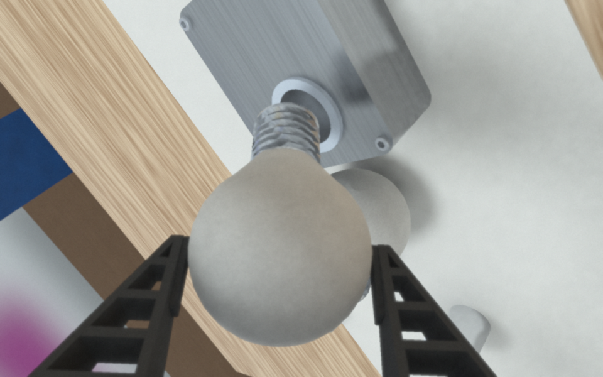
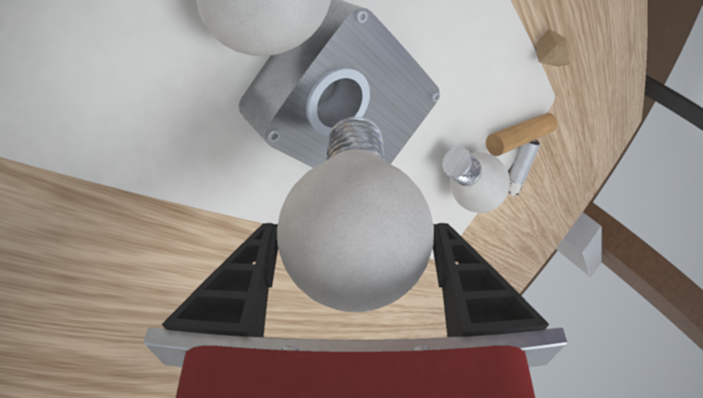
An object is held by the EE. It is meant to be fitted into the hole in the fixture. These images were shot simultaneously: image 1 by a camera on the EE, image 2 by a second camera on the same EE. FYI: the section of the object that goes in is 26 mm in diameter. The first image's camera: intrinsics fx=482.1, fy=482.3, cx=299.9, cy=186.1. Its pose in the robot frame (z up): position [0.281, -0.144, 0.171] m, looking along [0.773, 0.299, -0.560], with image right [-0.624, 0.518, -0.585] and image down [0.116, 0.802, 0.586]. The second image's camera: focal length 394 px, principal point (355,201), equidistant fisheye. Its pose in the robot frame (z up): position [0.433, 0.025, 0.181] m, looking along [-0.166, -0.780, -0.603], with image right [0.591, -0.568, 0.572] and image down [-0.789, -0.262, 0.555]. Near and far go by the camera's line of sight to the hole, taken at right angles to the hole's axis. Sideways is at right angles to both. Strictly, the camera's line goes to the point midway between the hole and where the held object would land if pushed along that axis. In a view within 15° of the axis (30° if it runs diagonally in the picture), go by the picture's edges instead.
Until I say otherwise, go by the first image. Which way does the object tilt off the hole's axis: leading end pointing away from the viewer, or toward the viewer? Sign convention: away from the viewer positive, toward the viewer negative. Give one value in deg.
22
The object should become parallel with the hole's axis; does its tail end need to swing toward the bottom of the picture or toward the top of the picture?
up
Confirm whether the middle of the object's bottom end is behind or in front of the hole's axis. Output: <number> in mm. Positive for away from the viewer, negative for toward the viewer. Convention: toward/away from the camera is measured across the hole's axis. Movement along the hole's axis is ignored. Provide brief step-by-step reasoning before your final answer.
The first image: leading end at (287,127), hole at (304,117)
The second image: leading end at (355,138), hole at (340,103)
Let g be the gap along the axis, d the offset away from the first image's camera, and s the offset downward in the first image
s ≈ -1.7 mm
In the first image it looks 7.6 mm out along the axis: 0.77 g + 0.64 d = 7.6
In the second image it looks 9.5 mm across the axis (down is positive): -0.97 d + 0.22 s = 9.5
Solving: g = 18.3 mm, d = -10.2 mm
So: -10.2
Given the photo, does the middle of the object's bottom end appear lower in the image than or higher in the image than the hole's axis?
higher
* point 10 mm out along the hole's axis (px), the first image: (290,129)
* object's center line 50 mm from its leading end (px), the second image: (355,216)
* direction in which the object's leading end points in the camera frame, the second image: [0.00, -0.69, 0.72]
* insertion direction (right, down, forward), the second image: [-0.57, -0.56, 0.60]
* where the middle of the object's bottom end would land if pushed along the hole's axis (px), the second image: (334,122)
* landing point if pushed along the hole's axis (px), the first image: (314,103)
